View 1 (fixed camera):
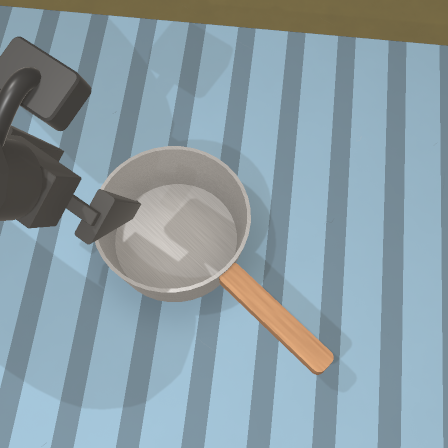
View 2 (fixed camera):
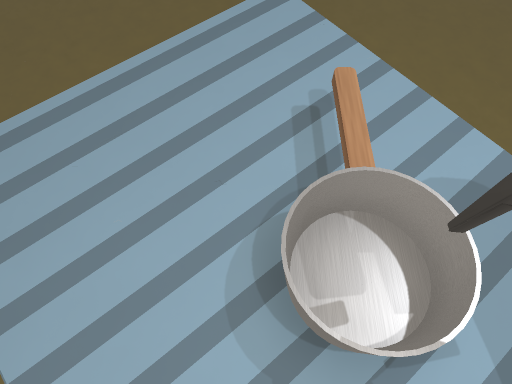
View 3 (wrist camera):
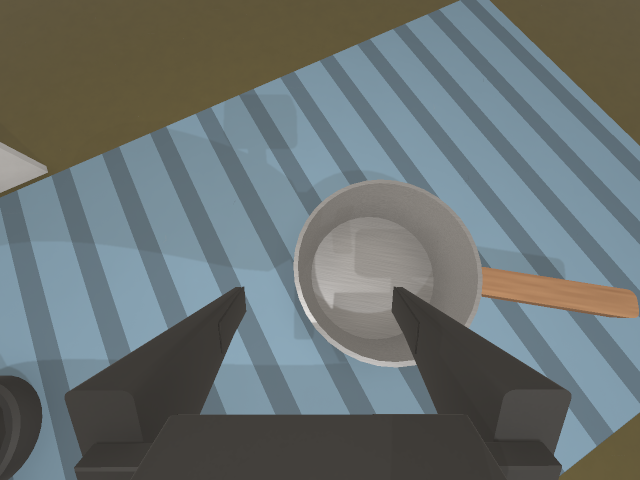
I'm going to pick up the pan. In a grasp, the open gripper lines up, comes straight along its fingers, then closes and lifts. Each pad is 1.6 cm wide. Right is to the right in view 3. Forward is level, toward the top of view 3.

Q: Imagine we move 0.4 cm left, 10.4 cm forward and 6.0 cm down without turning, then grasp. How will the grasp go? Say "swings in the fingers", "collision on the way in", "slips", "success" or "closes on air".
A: collision on the way in
